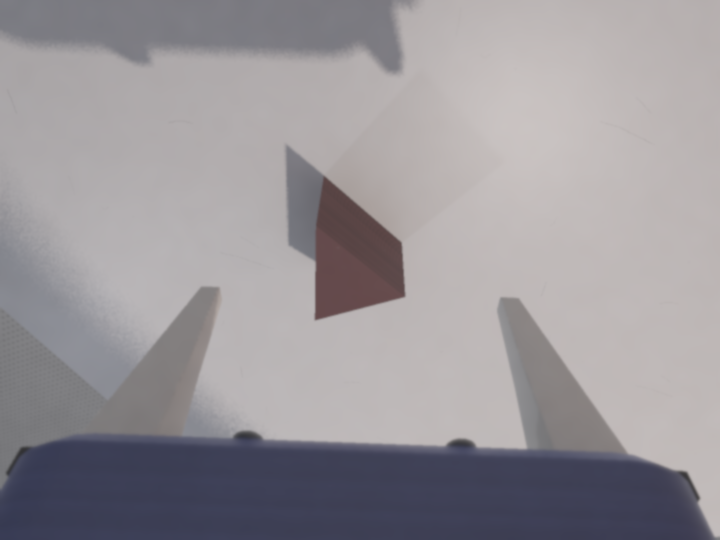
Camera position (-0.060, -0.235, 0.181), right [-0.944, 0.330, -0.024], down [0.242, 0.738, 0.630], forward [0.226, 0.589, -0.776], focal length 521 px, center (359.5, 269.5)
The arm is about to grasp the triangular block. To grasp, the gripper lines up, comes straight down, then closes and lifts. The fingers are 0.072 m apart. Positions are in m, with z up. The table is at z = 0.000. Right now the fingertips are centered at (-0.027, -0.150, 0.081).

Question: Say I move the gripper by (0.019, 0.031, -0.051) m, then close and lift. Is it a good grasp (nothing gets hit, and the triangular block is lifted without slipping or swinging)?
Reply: Yes

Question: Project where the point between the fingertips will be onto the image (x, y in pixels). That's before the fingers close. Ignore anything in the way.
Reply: (343, 277)
